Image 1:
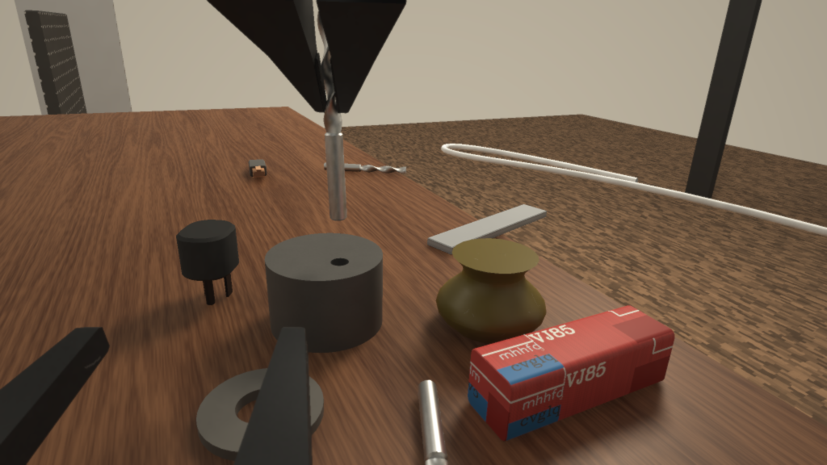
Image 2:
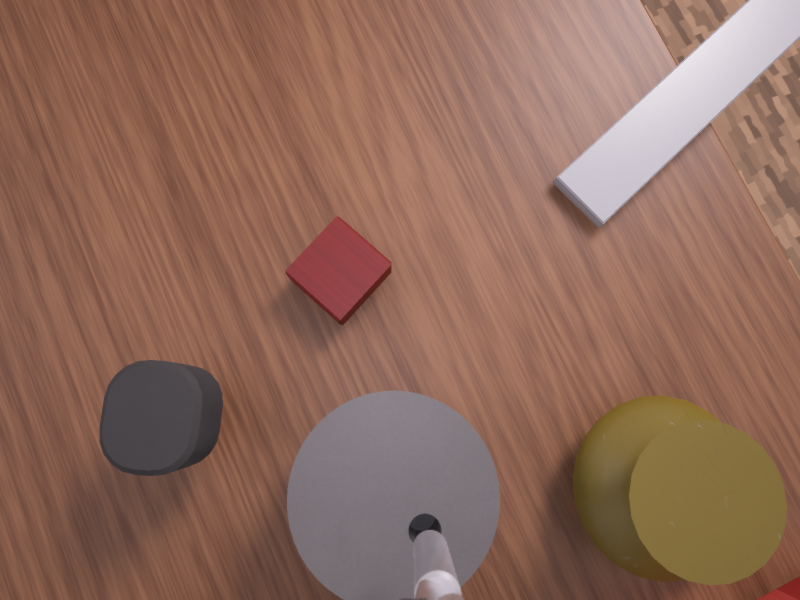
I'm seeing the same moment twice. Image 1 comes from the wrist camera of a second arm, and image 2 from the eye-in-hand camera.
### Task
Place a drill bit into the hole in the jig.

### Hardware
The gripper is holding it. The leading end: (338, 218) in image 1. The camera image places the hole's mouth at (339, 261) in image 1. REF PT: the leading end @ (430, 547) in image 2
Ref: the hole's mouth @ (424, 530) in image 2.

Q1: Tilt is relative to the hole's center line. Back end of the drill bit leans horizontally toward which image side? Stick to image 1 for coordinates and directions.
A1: Left

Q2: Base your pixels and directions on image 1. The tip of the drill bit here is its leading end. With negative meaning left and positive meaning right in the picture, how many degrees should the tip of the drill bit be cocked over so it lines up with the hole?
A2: -2°

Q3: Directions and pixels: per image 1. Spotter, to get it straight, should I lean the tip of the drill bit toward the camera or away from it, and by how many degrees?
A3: Away from the camera, 2°

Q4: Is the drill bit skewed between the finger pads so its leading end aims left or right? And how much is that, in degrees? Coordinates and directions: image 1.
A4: Right, 2°

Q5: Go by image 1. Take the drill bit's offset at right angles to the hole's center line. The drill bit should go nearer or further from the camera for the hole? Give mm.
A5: Nearer, 0.8 mm.

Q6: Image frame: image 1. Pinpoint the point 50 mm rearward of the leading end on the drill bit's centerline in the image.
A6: (332, 113)

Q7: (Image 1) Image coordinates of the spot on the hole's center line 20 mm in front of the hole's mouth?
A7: (338, 224)

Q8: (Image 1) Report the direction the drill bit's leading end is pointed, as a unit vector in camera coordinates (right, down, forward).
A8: [0.01, 0.94, 0.34]

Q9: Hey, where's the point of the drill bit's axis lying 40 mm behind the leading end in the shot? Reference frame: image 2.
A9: (437, 594)

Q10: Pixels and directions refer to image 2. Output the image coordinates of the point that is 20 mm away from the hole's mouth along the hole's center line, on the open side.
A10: (429, 548)

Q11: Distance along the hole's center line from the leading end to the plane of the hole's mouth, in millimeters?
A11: 22.7 mm

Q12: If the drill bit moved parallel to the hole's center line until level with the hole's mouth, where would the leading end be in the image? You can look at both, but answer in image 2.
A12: (424, 527)

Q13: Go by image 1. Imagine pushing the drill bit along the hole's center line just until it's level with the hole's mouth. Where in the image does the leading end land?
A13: (339, 261)

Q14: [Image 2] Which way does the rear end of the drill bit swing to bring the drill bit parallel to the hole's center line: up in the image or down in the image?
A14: Down
